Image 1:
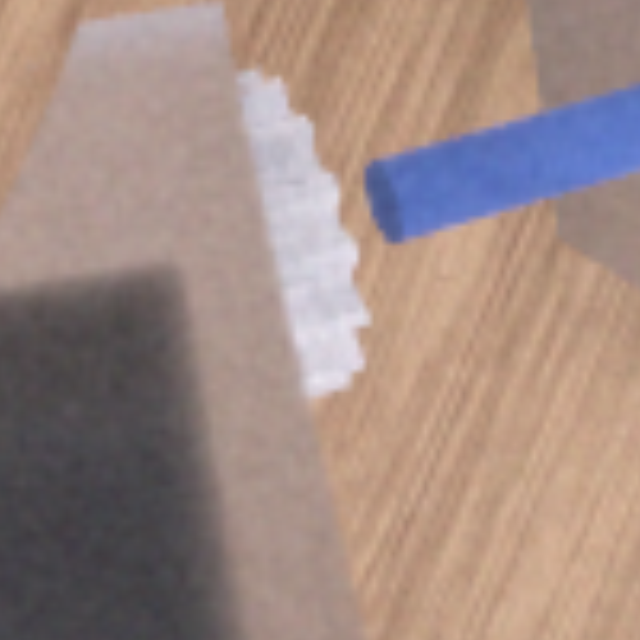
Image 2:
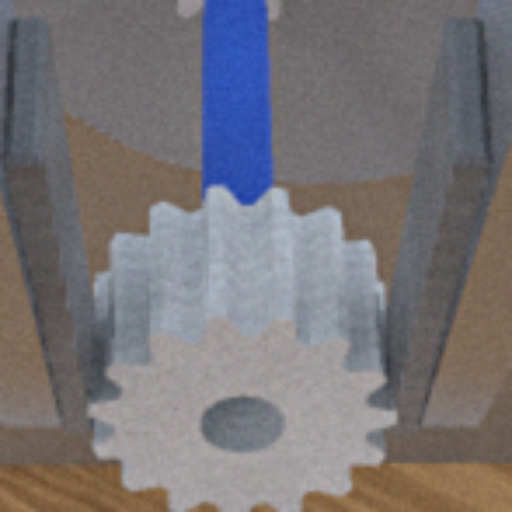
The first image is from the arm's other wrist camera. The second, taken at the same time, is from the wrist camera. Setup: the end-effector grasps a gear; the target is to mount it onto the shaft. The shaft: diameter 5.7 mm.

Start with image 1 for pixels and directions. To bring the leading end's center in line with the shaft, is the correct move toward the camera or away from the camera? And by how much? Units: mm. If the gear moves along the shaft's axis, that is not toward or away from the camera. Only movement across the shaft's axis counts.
toward, 0.1 mm
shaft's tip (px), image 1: (383, 202)
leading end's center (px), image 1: (296, 227)
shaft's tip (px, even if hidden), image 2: (238, 236)
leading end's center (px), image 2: (239, 295)
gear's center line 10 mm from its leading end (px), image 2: (241, 392)
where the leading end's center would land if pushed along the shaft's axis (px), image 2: (238, 237)
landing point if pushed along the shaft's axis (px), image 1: (382, 202)
